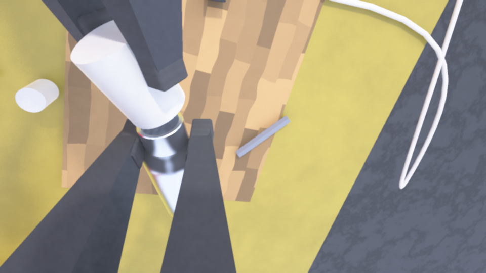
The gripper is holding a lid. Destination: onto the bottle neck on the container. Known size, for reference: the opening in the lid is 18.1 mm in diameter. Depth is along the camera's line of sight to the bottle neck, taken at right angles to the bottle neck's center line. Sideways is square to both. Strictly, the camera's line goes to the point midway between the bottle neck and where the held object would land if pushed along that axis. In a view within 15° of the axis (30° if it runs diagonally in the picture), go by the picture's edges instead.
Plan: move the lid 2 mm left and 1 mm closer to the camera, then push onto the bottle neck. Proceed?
No. Tilt the lid's rear end 15 degrees right, pivoting on its leading end. Then make that move, and guide it straight on.
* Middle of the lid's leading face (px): x=158, y=106
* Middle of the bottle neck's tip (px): x=159, y=121
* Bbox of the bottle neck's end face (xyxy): [135, 106, 183, 138]
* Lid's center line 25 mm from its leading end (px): x=113, y=49
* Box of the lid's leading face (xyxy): [132, 85, 185, 129]
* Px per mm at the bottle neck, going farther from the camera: 1.7
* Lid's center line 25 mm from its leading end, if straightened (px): x=134, y=40
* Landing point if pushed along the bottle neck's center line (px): x=163, y=119
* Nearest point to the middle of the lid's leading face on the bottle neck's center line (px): x=154, y=109
